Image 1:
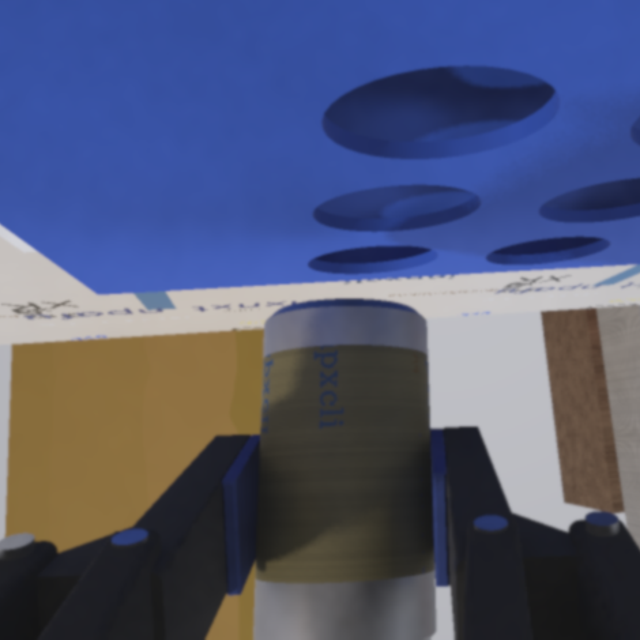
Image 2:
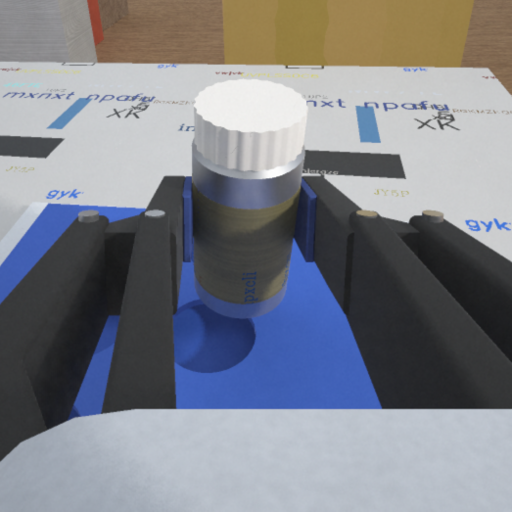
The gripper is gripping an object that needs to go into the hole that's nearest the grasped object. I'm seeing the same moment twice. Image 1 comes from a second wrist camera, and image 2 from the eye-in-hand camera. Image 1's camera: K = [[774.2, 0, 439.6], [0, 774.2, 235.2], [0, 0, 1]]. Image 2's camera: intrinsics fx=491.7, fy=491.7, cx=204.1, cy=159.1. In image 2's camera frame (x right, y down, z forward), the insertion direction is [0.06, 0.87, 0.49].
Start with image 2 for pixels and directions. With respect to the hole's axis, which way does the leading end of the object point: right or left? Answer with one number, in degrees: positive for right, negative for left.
-3
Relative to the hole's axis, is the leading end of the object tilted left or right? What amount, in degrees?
left, 3°
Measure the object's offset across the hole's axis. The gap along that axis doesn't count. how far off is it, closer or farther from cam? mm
farther, 3.4 mm
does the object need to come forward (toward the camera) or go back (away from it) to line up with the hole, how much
forward, 3.4 mm
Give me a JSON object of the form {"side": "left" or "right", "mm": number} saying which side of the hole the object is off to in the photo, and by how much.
{"side": "right", "mm": 12.3}
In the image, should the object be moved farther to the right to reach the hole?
No
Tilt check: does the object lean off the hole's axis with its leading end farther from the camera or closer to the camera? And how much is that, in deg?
farther, 5°
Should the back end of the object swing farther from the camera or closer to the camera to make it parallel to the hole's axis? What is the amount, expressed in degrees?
farther, 5°
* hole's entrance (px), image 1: [397, 210]
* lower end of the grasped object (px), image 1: [346, 314]
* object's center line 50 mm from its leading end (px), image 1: [346, 577]
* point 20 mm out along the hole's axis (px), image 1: [405, 305]
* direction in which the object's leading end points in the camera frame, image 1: [-0.04, -0.95, 0.31]
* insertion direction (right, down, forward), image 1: [-0.09, -0.97, 0.23]
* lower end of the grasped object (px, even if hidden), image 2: [239, 284]
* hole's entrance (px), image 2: [208, 332]
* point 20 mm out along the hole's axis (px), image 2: [205, 293]
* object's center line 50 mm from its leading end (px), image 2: [246, 171]
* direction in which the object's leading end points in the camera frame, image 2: [0.00, 0.83, 0.56]
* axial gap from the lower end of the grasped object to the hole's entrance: 20.5 mm
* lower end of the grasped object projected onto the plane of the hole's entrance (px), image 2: [241, 323]
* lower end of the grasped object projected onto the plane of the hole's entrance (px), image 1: [340, 219]
